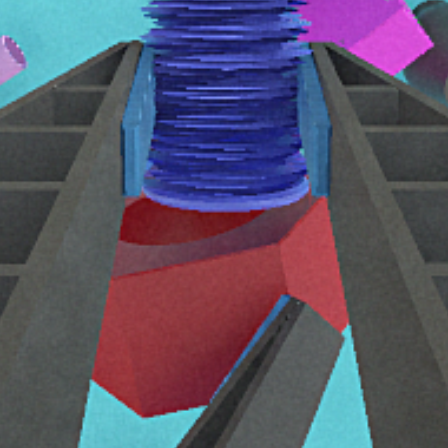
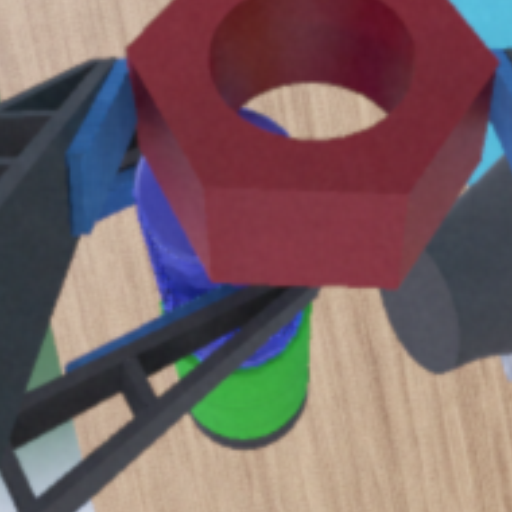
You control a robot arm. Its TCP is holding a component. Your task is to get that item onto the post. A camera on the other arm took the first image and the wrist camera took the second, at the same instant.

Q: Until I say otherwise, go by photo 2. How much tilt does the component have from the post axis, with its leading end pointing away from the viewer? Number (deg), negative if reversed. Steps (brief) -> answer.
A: If it were straight, the component would be seen about 23° from end-on
It's seen about 36° from end-on
Its back end leans 36 - 23 = 13° away from the viewer, so its leading end points toward the viewer
So: -13
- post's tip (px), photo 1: [225, 191]
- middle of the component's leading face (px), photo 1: [191, 209]
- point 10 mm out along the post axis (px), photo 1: [225, 262]
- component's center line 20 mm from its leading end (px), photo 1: [217, 333]
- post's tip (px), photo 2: [221, 181]
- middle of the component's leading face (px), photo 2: [310, 157]
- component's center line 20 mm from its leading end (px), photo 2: [312, 57]
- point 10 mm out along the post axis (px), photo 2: [217, 150]
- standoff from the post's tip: 5.4 mm
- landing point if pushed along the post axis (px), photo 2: [310, 173]
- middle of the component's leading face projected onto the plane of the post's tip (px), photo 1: [191, 173]
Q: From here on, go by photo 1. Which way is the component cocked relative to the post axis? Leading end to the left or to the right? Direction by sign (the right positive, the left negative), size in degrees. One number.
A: -11
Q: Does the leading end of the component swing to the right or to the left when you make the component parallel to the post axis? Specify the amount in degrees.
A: right, 11°
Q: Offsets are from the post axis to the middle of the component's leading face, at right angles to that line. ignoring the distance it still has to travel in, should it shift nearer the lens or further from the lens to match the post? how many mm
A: nearer the lens, 10.9 mm
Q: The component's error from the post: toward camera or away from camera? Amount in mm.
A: Away from camera, 10.9 mm.
